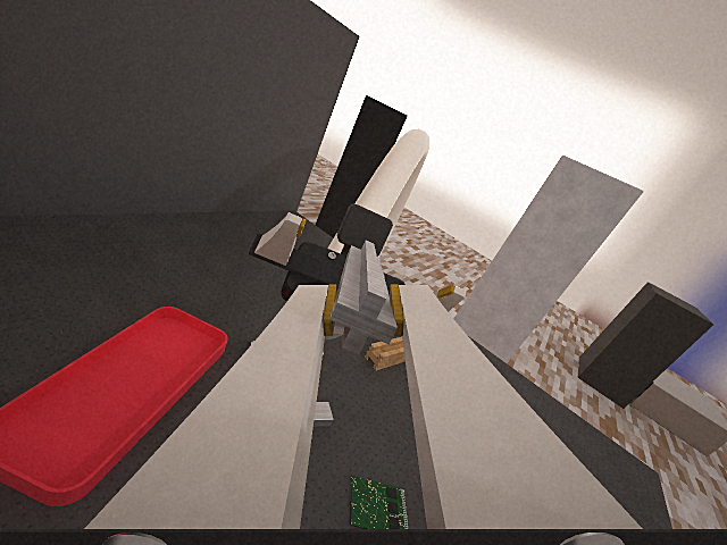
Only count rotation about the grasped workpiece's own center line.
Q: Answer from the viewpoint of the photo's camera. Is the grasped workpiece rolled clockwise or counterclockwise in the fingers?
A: Clockwise
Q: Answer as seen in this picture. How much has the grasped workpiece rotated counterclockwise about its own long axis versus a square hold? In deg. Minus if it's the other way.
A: -24
